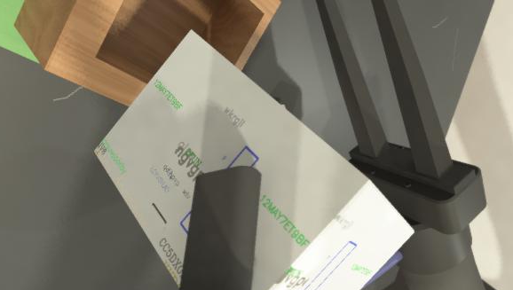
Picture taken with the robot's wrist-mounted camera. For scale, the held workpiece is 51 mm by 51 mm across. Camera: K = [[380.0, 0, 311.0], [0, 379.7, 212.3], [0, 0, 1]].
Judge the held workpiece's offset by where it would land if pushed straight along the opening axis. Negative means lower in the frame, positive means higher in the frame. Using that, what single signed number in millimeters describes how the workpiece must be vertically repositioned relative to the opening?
+21.4 mm

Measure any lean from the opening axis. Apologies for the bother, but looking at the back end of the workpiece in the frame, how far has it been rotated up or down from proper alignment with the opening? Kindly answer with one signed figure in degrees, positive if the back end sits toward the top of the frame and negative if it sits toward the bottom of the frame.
-6°

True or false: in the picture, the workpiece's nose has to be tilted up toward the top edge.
False

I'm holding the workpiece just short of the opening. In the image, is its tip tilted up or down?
Up

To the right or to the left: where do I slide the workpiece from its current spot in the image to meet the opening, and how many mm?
To the right, 17.8 mm

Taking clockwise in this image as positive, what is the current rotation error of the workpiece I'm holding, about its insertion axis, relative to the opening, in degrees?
+8°

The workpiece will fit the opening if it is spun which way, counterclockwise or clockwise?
counterclockwise

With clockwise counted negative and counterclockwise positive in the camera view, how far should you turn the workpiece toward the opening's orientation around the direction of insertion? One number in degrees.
+8°
